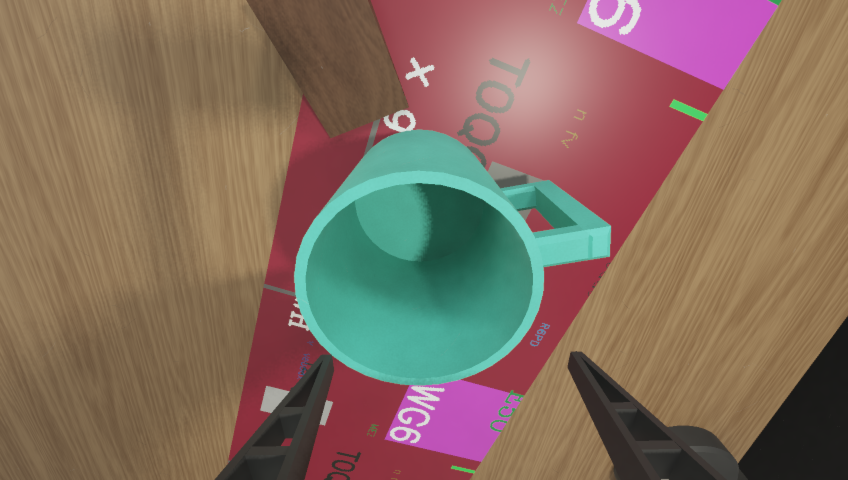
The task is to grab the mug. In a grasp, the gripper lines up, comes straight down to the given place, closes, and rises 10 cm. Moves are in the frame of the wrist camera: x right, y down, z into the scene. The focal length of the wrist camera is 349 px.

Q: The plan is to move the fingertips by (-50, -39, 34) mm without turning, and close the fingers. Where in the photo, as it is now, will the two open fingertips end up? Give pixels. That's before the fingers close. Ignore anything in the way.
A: (242, 250) and (427, 248)

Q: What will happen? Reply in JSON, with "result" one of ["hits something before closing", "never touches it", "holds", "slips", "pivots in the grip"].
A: {"result": "holds"}

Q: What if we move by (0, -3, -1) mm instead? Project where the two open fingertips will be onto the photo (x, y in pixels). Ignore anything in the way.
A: (332, 353) and (570, 350)

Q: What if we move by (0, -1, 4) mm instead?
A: (336, 354) and (564, 351)

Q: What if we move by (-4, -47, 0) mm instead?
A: (321, 229) and (557, 227)
